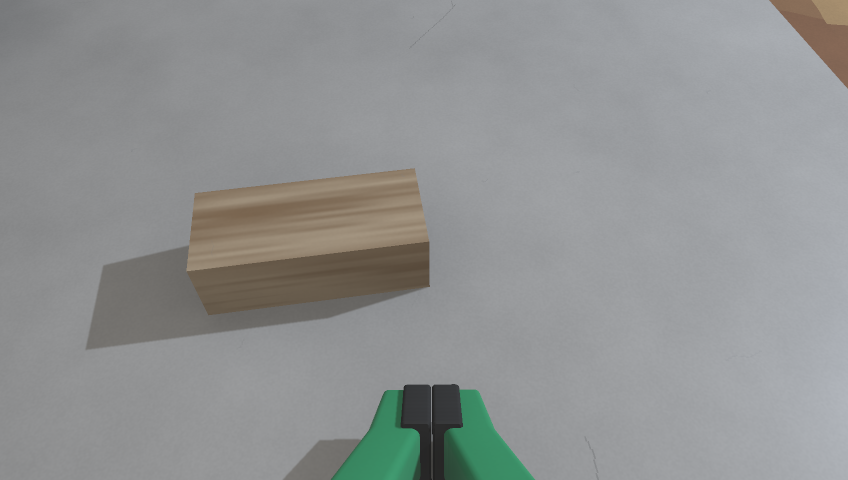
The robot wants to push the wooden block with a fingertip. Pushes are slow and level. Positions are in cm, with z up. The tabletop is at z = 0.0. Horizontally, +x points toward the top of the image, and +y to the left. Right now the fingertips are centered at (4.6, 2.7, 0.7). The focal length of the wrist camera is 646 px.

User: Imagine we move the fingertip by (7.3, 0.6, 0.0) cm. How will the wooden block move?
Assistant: It slides, and turns counterclockwise by about 50° (seen from above).

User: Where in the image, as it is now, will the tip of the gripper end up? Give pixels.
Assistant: (410, 183)

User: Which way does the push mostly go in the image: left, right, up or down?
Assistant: up

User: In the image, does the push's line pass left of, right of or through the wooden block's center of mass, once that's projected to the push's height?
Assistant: Right of it
